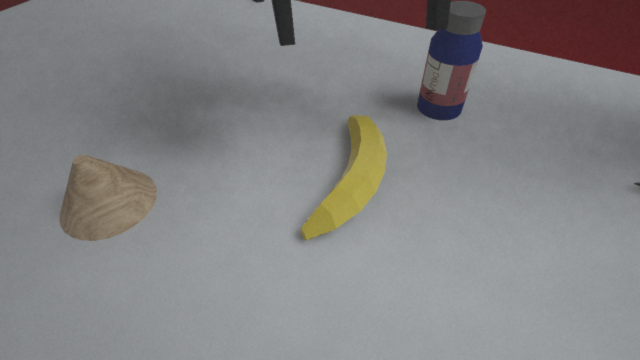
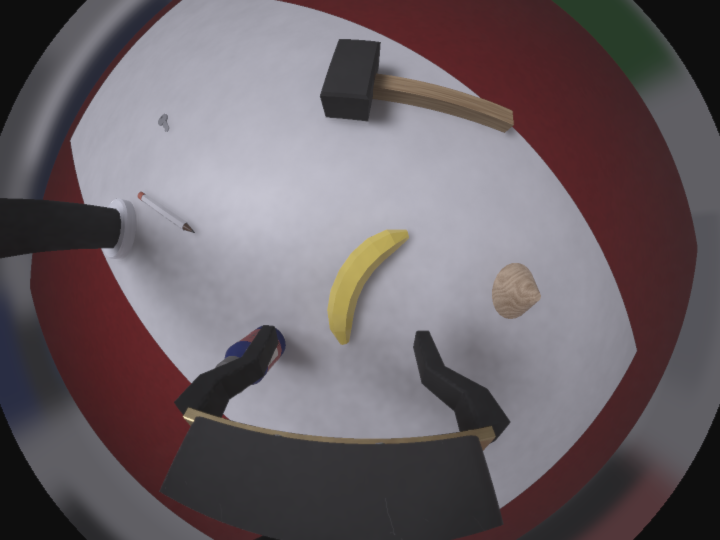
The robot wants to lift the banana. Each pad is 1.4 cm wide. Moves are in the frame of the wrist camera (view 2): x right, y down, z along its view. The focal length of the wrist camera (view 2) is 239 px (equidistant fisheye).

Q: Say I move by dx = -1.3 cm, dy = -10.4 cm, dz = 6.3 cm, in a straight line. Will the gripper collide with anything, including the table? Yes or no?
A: No

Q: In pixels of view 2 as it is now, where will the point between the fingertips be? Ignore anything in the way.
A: (333, 196)

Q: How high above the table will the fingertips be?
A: 2.6 cm

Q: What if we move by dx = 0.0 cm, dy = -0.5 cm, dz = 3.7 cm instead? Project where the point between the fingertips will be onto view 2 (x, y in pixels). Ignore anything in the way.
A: (347, 319)

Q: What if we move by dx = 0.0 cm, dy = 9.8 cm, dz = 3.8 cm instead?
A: (349, 430)

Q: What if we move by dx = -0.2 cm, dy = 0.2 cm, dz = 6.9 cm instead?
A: (347, 318)

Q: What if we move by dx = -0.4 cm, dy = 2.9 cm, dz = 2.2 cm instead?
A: (341, 369)
